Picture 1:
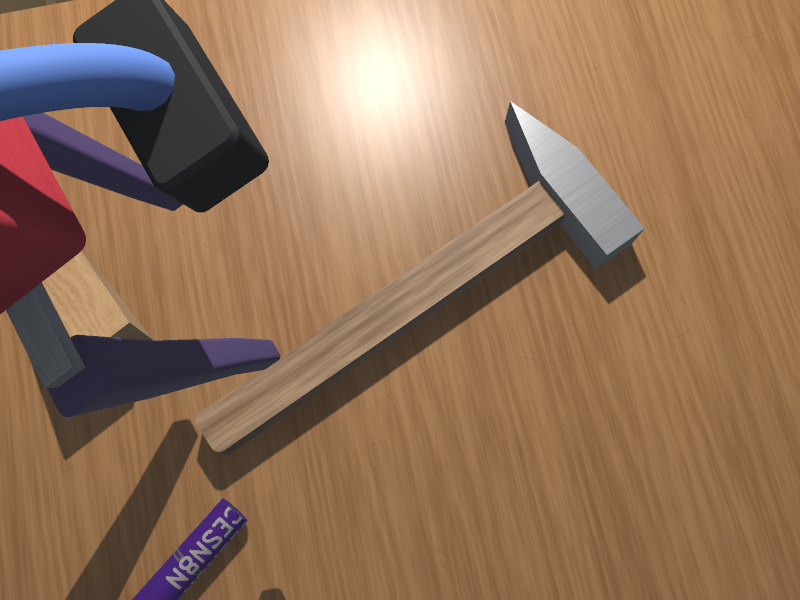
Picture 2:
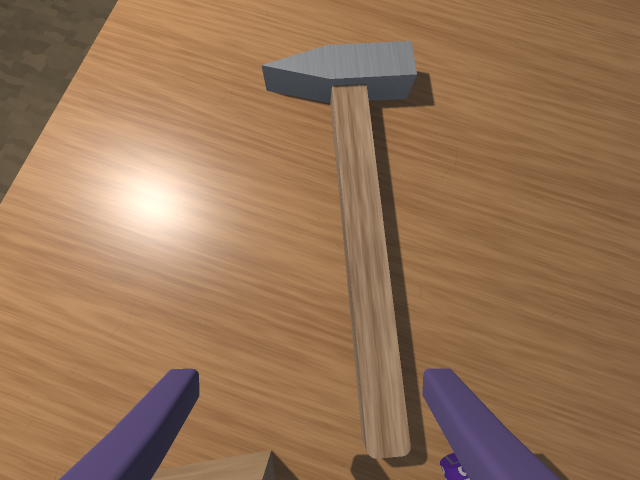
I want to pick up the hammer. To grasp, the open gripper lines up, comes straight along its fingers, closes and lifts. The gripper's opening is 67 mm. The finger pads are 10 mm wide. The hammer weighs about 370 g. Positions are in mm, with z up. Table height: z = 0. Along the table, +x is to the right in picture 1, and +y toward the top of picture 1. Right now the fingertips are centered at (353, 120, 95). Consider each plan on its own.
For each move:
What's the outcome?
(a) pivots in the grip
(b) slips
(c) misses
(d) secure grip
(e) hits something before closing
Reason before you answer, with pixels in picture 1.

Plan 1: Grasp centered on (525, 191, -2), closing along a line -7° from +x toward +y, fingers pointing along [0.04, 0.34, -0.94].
Open fingertips: (526, 190) and (653, 205)
Their height above the table: -2 mm
Way in: a finger hits the hammer at (515, 197).
Answer: e

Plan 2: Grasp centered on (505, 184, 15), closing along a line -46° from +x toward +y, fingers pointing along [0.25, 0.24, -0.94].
Open fingertips: (512, 156) and (609, 244)
Their height above the table: 15 mm
Way in: a finger hits the hammer at (607, 255).
Answer: e

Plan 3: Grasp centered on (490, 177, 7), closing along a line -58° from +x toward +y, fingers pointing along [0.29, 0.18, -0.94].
Open fingertips: (491, 166) and (565, 270)
Their height above the table: 7 mm
Way in: clear.
The fingers overlap it by 13 mm from their tips.
Width at the pads: 21 mm
Once gripped, the pads press on it head-on.
Weight: about 370 g
Center of mass: (550, 208)
The pads can hold that.
Answer: d

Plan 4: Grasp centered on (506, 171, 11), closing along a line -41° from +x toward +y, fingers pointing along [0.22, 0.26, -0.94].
Open fingertips: (510, 184) and (613, 266)
Their height above the table: 11 mm
Way in: clear.
The fingers overlap it by 12 mm from their tips.
Width at the pads: 54 mm
Once gripped, the pads press on it about 15° from head-on.
Weight: about 370 g
Center of mass: (550, 208)
The pads can hold that.
Answer: d

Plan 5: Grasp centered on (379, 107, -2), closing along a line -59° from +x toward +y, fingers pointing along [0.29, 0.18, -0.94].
Open fingertips: (277, 299) and (343, 411)
Their height above the table: -2 mm
Way in: a finger hits the table at (260, 291).
Answer: e

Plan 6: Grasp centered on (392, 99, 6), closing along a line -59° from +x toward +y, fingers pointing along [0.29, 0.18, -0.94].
Open fingertips: (301, 309) and (369, 424)
Their height above the table: 6 mm
Way in: clear.
The fingers overlap it by 14 mm from their tips.
Width at the pads: 22 mm
Once gripped, the pads press on it about 5° from head-on.
Weight: about 370 g
Center of mass: (550, 208)
That's more twist than the pads can resist.
Answer: a
